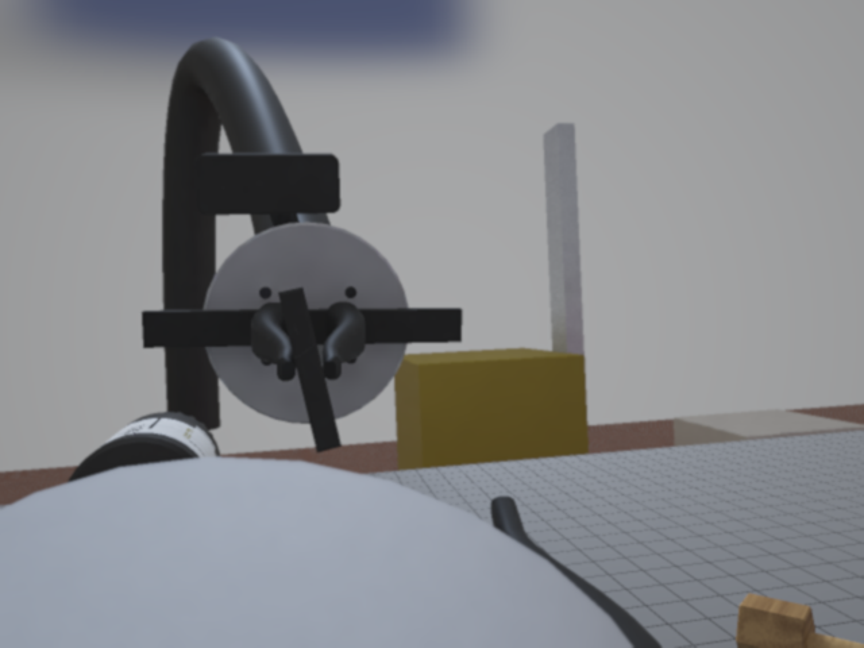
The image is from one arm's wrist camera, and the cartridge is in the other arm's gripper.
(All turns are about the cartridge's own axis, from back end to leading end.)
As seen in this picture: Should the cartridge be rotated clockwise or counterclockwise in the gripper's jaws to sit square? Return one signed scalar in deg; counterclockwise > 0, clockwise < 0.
-12.7

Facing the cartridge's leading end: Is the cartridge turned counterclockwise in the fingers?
yes

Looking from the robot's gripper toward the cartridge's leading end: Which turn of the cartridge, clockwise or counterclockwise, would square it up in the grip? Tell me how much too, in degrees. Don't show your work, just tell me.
counterclockwise, 12.7 degrees

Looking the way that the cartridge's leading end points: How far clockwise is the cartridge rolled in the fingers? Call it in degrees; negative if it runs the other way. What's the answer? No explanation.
12.7
